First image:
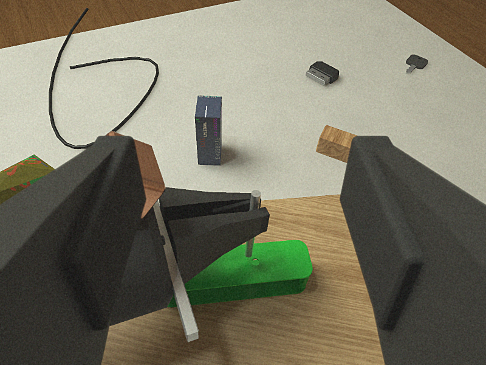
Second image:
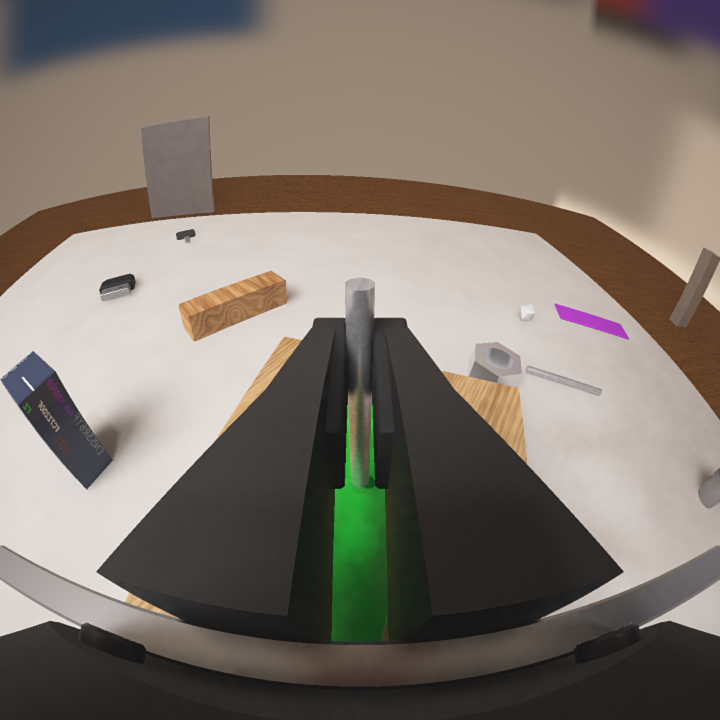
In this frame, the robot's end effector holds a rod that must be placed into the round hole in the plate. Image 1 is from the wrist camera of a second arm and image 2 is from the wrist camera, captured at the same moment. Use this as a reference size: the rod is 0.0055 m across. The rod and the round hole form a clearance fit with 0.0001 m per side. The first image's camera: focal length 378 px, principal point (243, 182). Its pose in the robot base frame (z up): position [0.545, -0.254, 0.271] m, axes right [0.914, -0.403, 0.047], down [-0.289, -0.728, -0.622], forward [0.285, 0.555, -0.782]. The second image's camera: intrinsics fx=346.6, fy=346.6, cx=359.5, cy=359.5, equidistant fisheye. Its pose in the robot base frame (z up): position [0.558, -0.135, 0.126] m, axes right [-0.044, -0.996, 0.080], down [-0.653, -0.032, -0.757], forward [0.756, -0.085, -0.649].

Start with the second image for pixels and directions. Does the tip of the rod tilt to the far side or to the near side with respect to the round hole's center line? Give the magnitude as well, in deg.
2 degrees to the near side
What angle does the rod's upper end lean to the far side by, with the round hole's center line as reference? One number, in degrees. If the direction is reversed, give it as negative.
2
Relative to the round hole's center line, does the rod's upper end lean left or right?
Left
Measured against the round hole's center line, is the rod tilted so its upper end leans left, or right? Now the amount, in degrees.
5 degrees left
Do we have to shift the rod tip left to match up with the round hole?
No
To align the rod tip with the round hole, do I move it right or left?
Right
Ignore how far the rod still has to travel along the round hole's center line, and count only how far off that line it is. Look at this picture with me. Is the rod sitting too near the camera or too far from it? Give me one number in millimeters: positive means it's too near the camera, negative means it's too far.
+5 mm
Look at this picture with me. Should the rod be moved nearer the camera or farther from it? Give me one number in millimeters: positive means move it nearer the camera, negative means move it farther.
-5 mm
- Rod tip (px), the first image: (248, 254)
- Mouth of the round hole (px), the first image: (255, 261)
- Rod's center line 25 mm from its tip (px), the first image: (251, 233)
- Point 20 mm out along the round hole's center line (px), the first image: (257, 248)
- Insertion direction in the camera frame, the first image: [-0.05, 0.62, 0.78]
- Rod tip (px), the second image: (360, 480)
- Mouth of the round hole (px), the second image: (368, 481)
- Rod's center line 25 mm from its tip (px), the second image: (360, 426)
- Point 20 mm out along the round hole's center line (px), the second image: (374, 447)
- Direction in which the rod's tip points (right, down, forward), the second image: [0.00, 0.79, 0.62]
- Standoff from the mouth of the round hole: 9 mm
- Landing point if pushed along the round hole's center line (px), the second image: (357, 493)
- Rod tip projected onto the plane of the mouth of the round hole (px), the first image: (247, 259)
